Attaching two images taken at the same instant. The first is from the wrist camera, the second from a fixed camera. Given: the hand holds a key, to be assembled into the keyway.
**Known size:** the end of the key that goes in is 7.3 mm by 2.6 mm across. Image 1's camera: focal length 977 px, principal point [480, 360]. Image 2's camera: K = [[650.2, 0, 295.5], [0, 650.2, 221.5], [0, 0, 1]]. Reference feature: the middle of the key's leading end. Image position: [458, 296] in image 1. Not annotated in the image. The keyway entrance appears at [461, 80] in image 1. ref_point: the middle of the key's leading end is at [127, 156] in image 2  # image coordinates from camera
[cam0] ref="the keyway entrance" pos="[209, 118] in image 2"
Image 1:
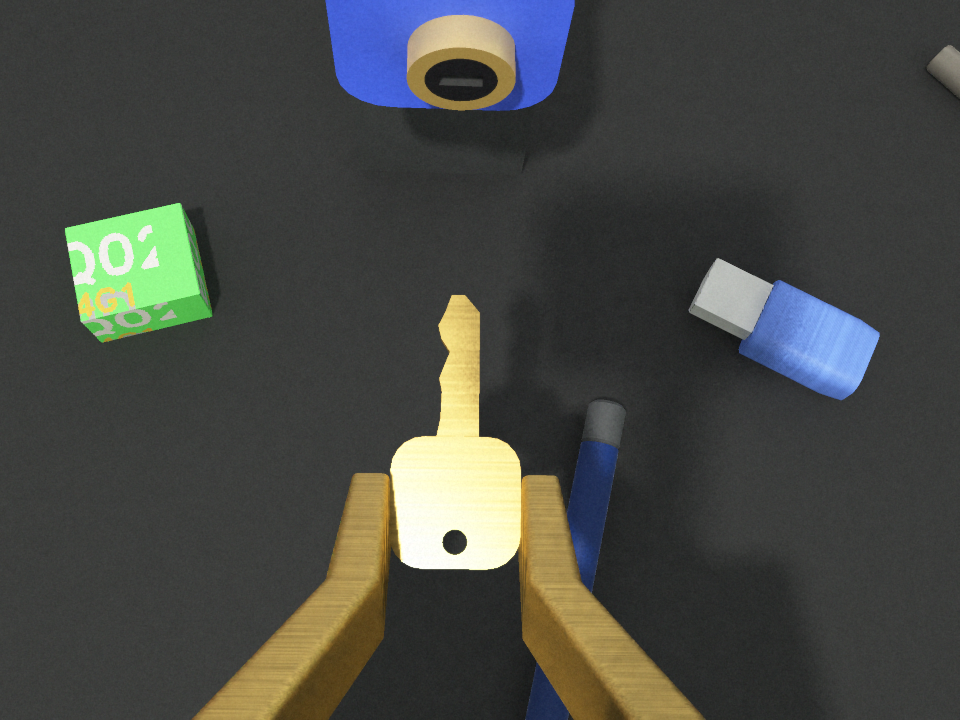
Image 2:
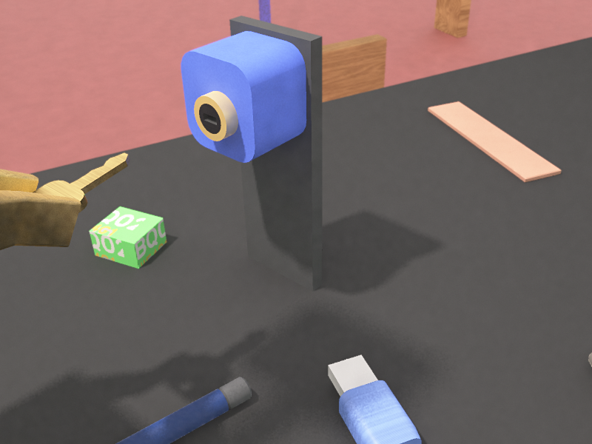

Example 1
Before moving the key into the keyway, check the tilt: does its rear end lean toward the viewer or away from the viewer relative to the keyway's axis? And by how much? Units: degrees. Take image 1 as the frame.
away, 9°
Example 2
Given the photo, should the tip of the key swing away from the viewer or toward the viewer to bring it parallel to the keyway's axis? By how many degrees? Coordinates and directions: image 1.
away, 9°
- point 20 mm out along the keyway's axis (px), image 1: [459, 179]
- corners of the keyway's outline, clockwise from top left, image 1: [439, 74], [483, 76], [482, 86], [438, 85]
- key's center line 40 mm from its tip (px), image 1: [454, 539]
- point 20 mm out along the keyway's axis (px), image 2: [172, 135]
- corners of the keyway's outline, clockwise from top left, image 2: [203, 112], [216, 117], [216, 125], [203, 119]
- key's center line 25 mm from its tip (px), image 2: [71, 191]
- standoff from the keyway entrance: 41.8 mm
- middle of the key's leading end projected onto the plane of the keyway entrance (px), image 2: [209, 118]
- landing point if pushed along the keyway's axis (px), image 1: [461, 80]
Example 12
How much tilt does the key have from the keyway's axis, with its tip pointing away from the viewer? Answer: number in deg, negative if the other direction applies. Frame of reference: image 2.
-4
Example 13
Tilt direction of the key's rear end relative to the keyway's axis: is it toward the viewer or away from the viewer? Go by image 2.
away
